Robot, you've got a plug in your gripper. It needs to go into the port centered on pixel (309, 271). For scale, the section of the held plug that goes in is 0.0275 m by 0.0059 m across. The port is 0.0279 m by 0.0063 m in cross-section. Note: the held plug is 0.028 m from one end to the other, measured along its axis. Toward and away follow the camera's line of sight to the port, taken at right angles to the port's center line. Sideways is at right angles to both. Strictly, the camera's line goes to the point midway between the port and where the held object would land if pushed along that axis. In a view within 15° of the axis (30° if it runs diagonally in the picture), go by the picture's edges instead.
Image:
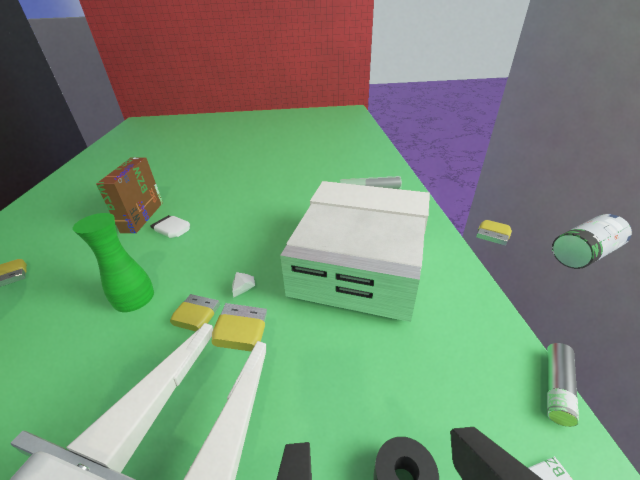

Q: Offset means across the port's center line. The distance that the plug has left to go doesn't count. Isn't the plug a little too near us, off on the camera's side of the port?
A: No

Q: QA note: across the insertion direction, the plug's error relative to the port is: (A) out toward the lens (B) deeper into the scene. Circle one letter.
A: B

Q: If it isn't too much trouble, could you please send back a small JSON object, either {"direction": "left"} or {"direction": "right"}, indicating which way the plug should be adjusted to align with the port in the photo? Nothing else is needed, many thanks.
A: {"direction": "right"}

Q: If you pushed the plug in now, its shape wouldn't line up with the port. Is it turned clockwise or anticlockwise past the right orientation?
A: It's turned clockwise past it.

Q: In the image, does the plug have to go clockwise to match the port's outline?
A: No.

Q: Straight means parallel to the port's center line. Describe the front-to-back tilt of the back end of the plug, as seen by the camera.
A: Leaning toward the camera

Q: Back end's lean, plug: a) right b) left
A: a

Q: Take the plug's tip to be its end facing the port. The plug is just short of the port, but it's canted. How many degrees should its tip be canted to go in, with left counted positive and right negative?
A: -11°

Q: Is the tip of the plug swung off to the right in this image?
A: No.
